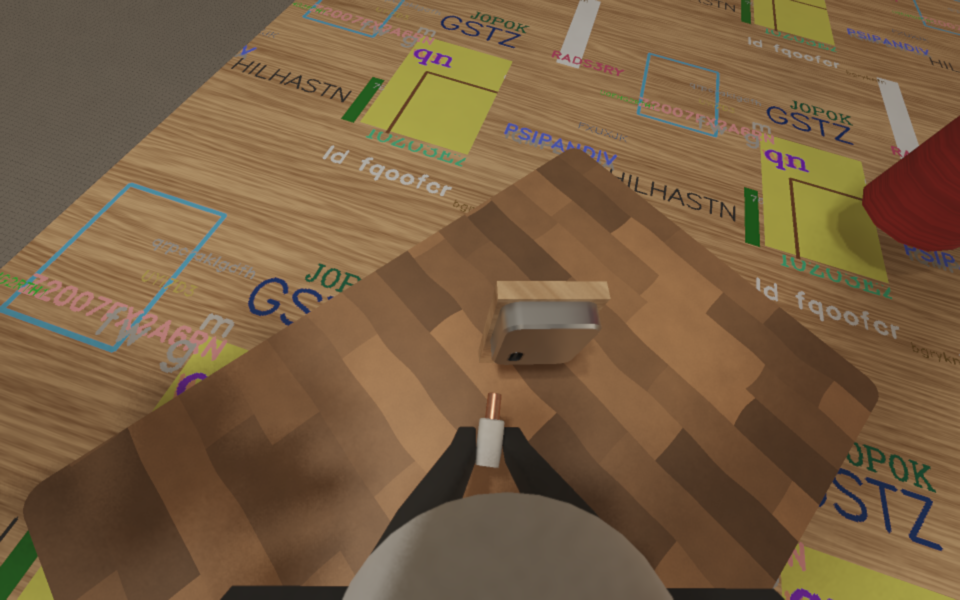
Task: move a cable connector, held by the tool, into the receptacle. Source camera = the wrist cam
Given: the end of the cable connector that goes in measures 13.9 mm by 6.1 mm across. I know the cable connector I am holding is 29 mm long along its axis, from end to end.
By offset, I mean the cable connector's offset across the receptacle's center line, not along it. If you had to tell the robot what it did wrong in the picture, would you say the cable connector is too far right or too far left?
I'd say it's too far left.
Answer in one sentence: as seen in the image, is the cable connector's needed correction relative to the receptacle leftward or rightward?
Its needed correction is rightward.
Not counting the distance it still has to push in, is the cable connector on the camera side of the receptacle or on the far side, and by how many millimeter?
On the camera side, 18.4 mm.
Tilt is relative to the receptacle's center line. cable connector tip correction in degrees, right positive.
-10
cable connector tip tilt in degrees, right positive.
10
